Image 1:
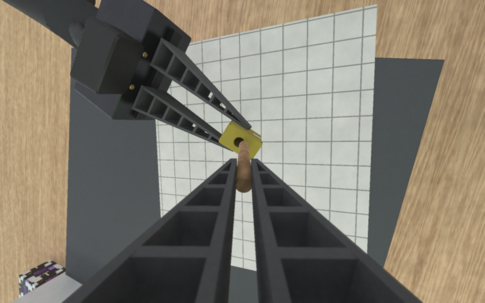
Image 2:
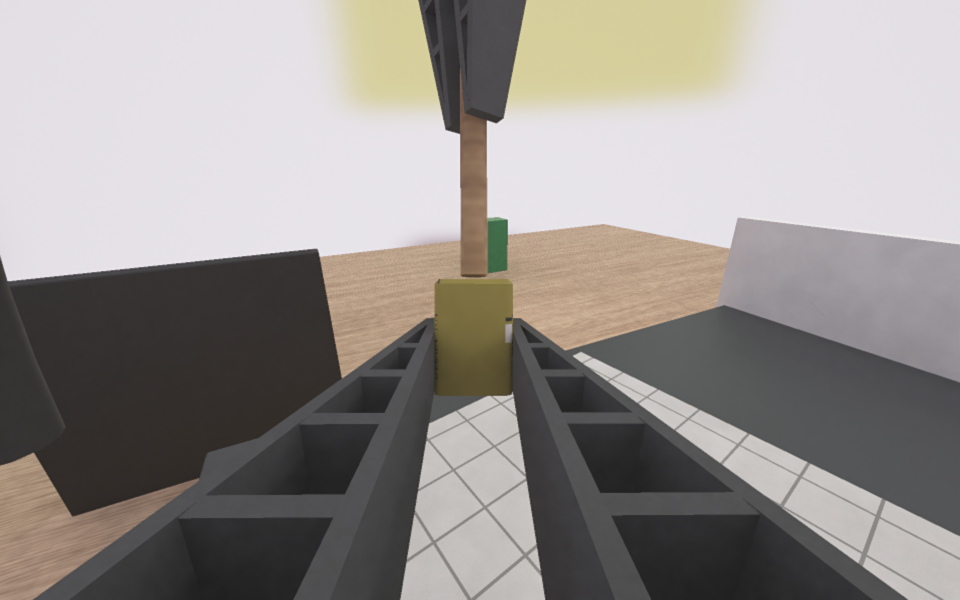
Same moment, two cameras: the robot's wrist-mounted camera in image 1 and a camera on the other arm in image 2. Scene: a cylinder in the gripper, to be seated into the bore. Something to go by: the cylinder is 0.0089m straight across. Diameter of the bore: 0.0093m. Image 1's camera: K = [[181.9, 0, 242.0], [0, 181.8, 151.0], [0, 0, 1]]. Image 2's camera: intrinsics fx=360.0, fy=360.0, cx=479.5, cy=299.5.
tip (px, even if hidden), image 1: (244, 145)
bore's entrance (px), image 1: (239, 142)
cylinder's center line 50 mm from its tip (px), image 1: (243, 167)
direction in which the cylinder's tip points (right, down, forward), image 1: [0.01, -0.31, 0.95]
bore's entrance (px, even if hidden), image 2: (475, 280)
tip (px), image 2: (473, 276)
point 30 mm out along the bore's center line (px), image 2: (475, 183)
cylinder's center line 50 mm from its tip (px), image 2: (473, 124)
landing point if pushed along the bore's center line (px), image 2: (473, 280)
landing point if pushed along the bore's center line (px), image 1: (244, 145)
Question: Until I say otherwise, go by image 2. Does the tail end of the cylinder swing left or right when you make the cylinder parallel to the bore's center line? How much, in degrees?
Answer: 0°
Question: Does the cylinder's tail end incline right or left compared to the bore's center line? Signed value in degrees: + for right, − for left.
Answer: 0
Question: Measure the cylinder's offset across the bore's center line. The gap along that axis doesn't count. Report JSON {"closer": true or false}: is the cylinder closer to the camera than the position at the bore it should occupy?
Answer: {"closer": false}
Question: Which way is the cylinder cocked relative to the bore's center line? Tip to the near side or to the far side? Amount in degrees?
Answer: near side, 2°
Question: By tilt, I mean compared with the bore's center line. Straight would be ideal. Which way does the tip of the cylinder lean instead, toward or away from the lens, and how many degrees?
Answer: Toward the lens, 2°
